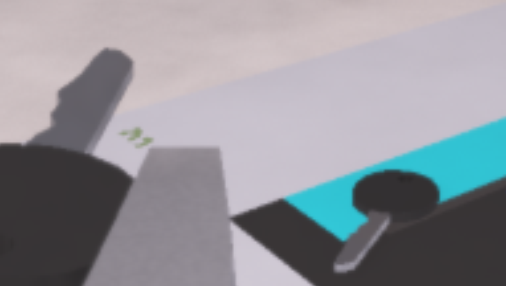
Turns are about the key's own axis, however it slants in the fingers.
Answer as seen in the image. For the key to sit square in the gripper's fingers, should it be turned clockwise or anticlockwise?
anticlockwise
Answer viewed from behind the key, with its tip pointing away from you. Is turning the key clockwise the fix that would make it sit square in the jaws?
no
